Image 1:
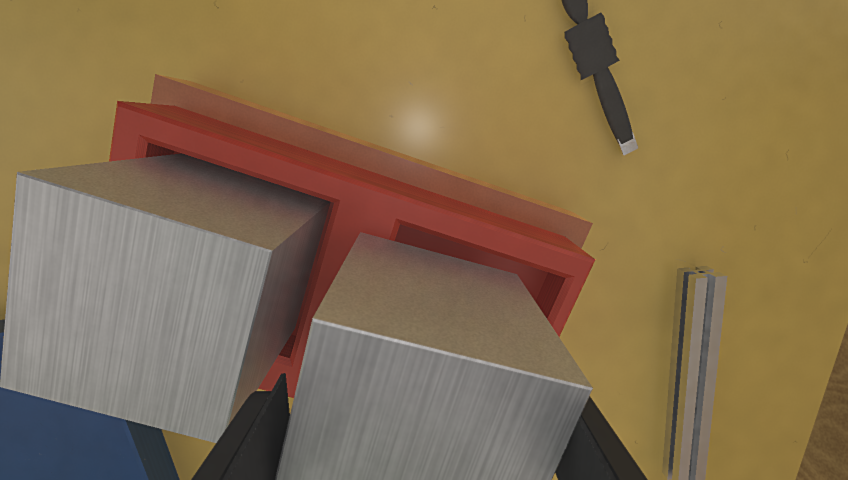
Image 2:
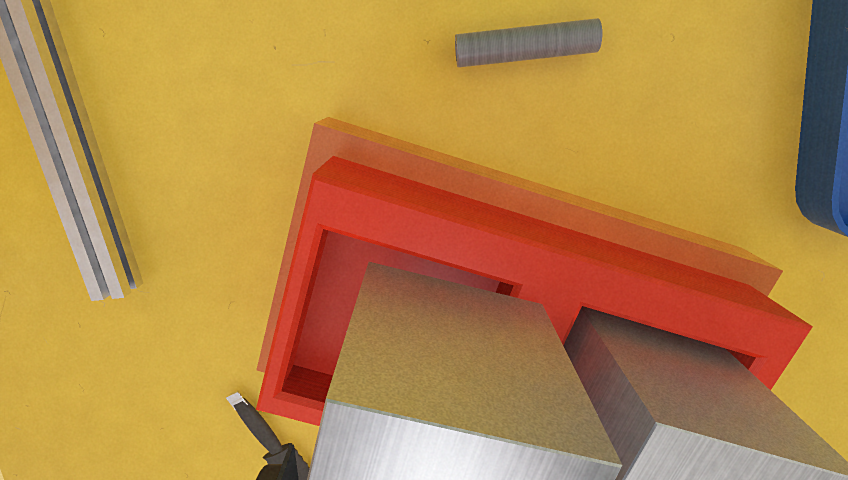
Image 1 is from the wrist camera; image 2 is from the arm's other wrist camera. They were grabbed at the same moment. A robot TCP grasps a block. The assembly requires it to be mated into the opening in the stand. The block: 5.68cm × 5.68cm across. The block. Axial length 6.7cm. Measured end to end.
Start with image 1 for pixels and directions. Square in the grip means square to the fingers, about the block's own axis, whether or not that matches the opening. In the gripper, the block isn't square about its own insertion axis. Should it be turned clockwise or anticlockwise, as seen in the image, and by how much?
anticlockwise, 16°
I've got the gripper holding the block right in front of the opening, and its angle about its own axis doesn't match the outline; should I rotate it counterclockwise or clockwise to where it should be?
Rotate it 3° clockwise.
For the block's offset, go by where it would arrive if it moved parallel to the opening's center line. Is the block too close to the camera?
Yes.
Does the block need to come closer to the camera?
No.
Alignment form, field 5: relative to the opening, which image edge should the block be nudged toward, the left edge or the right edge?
Right edge
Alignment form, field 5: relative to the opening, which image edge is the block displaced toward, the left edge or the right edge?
Left edge
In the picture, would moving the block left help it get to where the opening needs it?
No
